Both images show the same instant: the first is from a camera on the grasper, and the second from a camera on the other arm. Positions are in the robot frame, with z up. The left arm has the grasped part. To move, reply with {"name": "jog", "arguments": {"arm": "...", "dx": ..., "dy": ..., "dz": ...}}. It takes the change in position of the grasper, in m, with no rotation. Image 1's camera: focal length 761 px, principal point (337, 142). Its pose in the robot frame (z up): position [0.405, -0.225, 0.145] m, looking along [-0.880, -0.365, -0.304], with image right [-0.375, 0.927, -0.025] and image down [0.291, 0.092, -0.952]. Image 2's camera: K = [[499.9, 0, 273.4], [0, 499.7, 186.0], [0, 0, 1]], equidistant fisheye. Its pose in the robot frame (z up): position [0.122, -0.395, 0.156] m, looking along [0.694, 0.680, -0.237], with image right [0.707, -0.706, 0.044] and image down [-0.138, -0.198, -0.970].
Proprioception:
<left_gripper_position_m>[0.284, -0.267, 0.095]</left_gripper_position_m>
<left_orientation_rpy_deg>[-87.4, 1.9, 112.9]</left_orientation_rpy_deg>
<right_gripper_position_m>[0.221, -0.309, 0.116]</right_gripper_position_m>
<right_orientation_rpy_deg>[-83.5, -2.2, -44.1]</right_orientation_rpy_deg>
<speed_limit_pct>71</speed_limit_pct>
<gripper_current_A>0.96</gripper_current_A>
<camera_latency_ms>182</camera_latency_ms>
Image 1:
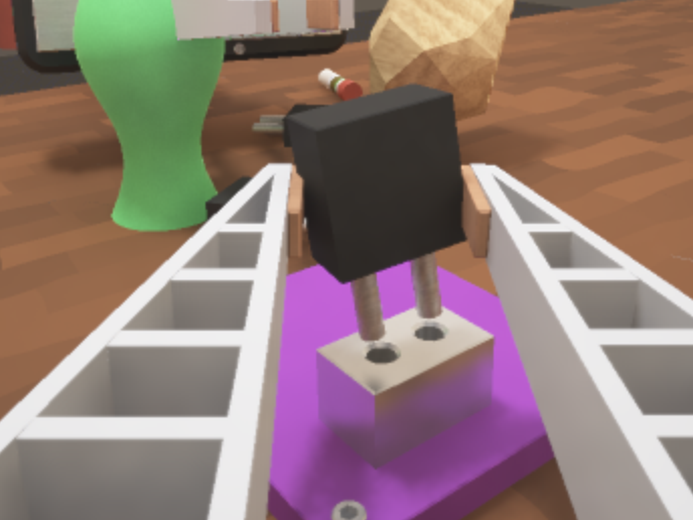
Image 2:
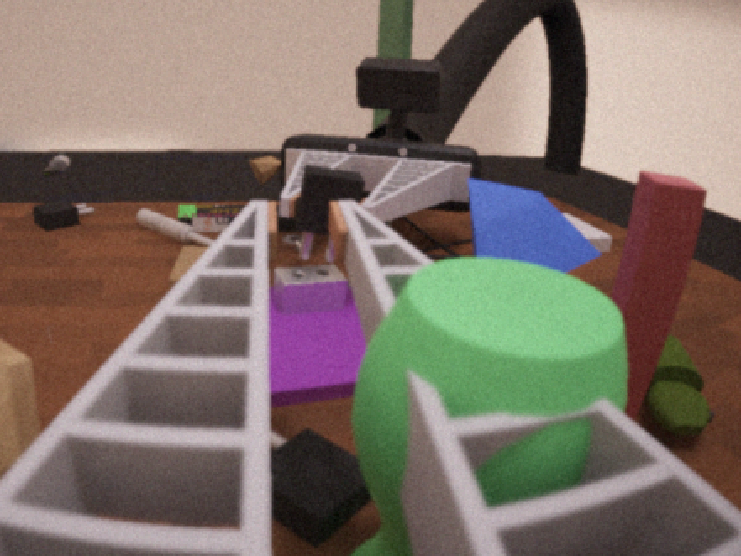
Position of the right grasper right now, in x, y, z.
[0.221, -0.309, 0.116]
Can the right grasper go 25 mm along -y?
{"name": "jog", "arguments": {"arm": "right", "dx": 0.000, "dy": -0.025, "dz": 0.000}}
